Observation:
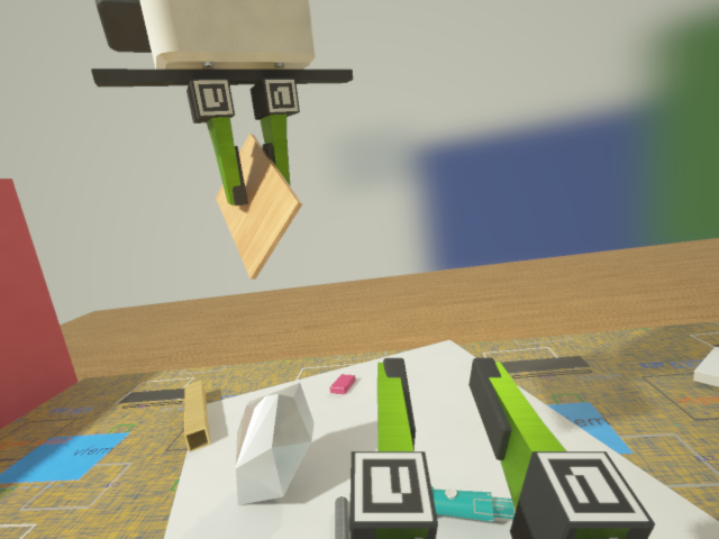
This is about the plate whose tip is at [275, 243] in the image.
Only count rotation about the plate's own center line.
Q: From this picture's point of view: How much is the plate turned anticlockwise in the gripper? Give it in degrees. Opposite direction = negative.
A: -31

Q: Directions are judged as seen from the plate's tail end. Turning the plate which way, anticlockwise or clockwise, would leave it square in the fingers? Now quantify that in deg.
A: Clockwise, 31°

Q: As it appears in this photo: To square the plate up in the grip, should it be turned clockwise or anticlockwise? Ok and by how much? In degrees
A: Anticlockwise, 31°

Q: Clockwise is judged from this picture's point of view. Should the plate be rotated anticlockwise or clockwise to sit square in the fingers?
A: Anticlockwise
